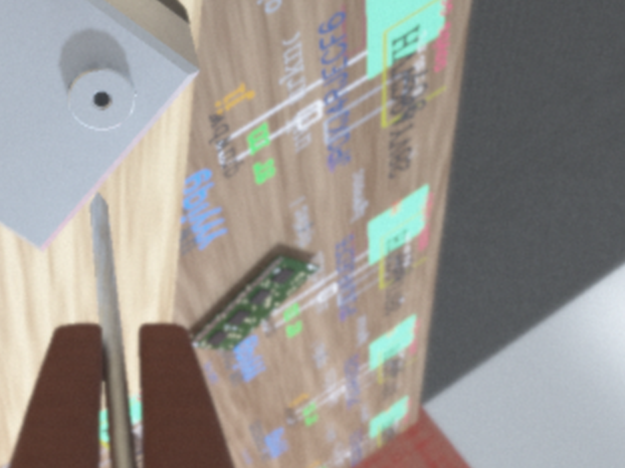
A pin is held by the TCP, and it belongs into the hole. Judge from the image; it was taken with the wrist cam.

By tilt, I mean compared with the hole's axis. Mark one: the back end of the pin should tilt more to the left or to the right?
left
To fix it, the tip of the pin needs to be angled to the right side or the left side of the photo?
It needs to be angled to the right side.
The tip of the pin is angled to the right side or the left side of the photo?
It is angled to the left side.
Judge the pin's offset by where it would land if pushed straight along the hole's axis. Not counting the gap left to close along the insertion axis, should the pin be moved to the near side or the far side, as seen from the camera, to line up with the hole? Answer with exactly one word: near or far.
far
